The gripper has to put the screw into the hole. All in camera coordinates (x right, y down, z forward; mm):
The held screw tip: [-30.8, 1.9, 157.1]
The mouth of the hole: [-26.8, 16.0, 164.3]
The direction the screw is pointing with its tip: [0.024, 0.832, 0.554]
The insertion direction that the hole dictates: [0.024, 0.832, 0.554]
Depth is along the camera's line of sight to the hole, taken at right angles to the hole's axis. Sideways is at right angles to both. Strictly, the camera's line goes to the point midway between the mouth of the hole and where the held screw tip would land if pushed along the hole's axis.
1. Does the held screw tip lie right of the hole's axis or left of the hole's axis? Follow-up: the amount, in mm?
3.1 mm left

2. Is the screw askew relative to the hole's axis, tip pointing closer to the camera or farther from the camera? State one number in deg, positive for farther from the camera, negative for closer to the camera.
0

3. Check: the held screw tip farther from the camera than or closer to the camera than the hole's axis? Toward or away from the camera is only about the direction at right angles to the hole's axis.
Farther
